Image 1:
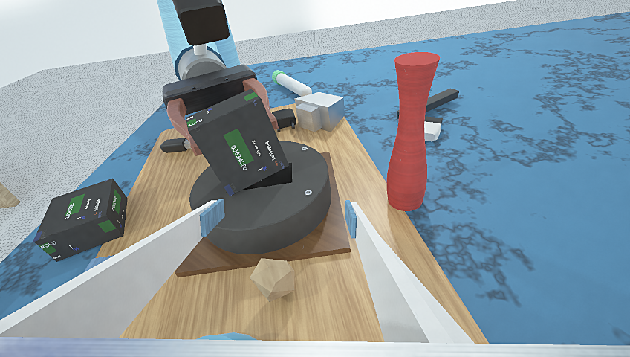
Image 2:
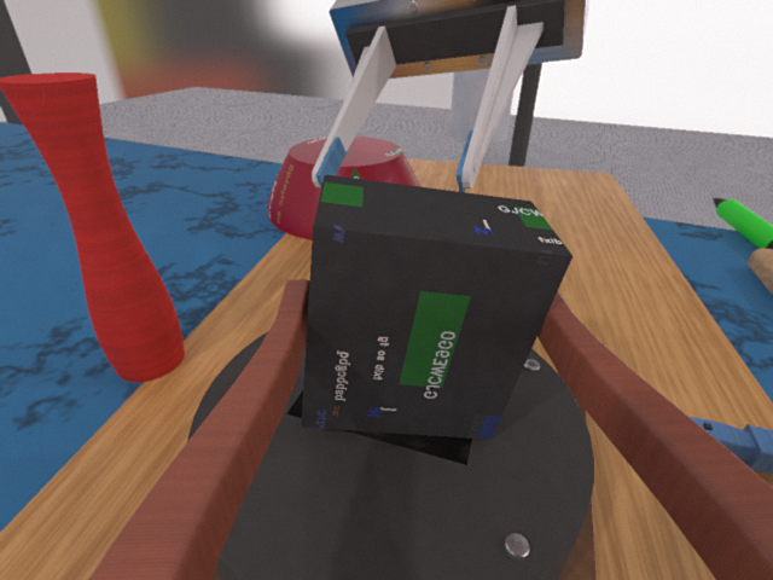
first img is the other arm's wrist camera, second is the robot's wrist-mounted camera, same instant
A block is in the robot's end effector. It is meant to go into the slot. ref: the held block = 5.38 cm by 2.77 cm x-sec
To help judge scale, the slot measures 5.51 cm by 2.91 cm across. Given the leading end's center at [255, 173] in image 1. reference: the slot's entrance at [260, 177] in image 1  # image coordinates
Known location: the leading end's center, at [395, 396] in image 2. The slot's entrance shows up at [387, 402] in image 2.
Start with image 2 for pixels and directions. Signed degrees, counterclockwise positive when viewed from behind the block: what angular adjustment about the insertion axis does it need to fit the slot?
-21
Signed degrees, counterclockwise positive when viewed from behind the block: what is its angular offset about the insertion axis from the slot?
+21
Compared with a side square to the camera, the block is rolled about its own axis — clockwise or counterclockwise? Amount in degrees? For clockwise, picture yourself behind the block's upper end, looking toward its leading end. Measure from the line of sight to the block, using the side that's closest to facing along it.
13 degrees counterclockwise
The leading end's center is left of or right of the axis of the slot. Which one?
Right
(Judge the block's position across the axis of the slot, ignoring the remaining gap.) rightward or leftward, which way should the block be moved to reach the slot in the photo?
leftward
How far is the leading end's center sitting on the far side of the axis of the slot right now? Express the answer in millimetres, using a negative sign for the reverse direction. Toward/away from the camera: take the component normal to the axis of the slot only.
-1.5
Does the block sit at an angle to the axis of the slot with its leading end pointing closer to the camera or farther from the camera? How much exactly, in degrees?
2 degrees farther
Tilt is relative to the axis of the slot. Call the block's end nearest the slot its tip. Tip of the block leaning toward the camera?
No
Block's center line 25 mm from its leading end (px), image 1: [243, 149]
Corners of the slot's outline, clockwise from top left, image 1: [231, 171], [291, 162], [292, 182], [226, 192]
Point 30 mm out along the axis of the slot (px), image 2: [388, 325]
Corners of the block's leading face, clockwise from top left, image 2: [313, 358], [470, 371], [488, 438], [303, 426]
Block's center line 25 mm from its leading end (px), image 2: [410, 334]
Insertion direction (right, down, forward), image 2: [-0.01, 0.84, 0.54]
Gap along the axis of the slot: 4.2 mm
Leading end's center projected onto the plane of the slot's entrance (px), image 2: [395, 406]
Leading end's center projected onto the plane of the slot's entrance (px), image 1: [257, 177]
